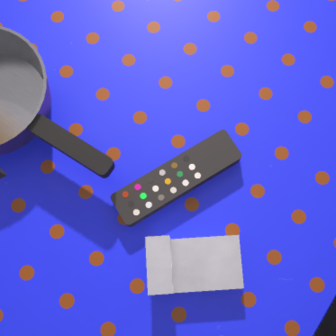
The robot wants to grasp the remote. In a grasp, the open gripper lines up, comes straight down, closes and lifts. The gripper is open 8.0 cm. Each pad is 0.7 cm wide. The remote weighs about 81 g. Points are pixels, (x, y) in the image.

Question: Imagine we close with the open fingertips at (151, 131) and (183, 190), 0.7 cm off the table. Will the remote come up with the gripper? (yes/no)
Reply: no
